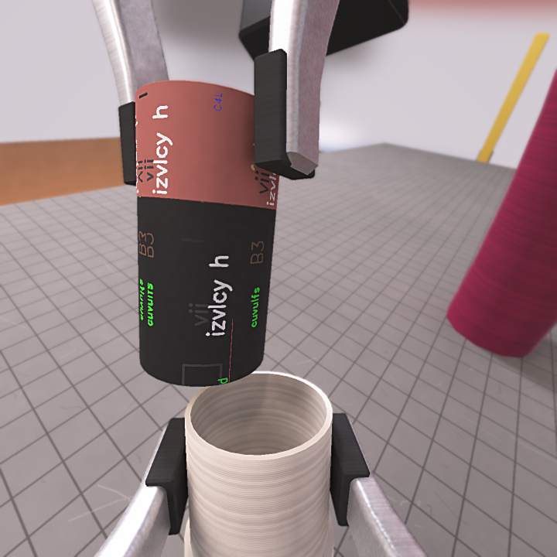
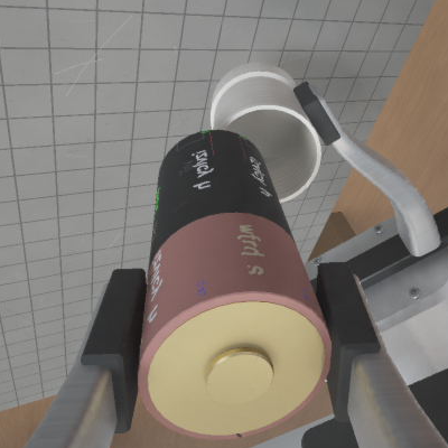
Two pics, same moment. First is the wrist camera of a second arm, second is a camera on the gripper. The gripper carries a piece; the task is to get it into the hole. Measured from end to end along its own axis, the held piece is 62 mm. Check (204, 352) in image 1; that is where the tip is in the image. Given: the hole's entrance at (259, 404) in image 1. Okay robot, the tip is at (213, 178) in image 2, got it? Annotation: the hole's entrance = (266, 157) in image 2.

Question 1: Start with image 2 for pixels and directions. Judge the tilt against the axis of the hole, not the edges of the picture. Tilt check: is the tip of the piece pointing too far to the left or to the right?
left

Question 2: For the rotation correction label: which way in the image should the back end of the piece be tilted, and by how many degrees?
Left, 6°

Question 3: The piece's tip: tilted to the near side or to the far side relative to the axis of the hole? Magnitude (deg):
near side, 1 degree

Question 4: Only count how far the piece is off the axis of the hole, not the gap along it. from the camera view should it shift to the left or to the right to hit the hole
to the right

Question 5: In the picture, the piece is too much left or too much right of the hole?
Too much left

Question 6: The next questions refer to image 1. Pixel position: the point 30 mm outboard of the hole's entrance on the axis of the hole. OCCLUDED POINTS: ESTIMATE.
(258, 290)

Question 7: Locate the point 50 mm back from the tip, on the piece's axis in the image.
(212, 162)

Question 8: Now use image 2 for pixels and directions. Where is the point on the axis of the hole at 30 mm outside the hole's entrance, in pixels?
(275, 210)

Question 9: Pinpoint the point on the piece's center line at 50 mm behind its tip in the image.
(231, 316)

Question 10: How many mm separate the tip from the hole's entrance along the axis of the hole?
10.9 mm

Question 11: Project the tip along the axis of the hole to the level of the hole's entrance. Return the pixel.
(214, 161)

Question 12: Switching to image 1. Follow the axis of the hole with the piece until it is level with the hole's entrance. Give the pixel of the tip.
(206, 389)

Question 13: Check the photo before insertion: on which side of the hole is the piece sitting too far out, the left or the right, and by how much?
The left, 14.2 mm

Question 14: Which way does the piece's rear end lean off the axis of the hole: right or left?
right

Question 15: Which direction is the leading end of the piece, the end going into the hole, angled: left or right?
left
